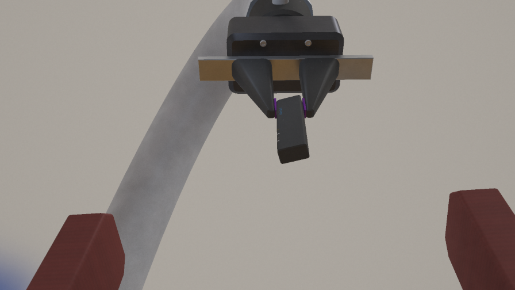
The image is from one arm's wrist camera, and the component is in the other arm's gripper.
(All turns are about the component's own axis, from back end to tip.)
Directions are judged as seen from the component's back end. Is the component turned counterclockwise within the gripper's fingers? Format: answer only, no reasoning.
No
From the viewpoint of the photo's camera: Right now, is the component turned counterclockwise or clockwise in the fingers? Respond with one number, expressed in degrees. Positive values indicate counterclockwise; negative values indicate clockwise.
15
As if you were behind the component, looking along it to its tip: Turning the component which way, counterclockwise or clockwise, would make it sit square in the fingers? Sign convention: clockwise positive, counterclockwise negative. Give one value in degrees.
-15
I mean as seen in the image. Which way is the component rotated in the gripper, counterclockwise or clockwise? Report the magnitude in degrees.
Counterclockwise, 15°
